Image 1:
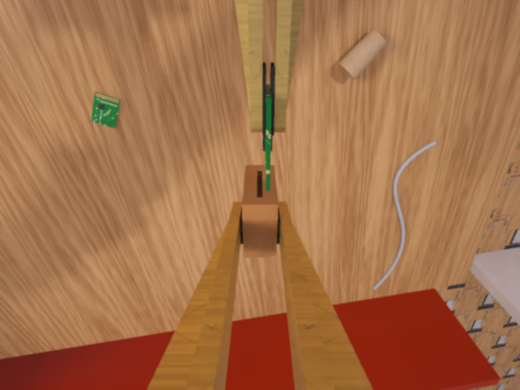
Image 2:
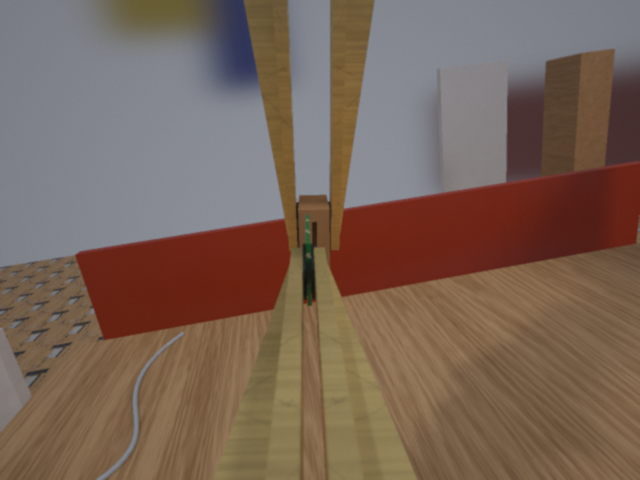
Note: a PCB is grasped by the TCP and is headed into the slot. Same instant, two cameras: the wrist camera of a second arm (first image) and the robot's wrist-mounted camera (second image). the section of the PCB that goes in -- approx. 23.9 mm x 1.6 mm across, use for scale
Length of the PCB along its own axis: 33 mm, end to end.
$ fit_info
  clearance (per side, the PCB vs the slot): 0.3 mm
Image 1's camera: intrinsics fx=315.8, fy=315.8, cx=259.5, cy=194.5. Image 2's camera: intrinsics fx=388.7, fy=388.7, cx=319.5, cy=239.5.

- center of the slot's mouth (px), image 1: (260, 182)
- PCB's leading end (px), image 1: (267, 176)
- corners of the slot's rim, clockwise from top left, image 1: (257, 170), (262, 170), (262, 197), (257, 197)
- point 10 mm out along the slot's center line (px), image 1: (260, 160)
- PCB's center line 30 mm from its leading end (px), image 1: (268, 98)
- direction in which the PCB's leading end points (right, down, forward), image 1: [0.00, 0.87, 0.49]
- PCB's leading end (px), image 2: (307, 241)
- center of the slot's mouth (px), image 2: (314, 248)
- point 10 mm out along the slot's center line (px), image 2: (315, 257)
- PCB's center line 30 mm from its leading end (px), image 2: (308, 272)
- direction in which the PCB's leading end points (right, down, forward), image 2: [-0.04, -0.36, 0.93]
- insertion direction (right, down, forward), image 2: [-0.04, -0.36, 0.93]
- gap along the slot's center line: 6 mm
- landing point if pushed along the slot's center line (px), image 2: (307, 237)
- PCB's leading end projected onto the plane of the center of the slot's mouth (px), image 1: (267, 188)
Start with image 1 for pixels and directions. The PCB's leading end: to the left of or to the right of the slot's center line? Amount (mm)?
right, 3 mm
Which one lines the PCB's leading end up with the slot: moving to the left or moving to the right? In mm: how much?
left, 3 mm
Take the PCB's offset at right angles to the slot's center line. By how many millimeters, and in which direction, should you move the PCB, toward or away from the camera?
6 mm away from the camera
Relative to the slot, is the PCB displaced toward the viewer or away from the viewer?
Toward the viewer
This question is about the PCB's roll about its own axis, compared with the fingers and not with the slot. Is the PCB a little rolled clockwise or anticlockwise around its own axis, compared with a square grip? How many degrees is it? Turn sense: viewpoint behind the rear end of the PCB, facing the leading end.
0°
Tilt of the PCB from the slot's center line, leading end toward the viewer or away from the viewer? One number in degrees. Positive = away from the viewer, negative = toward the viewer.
0
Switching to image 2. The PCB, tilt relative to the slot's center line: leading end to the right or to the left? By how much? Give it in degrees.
0°
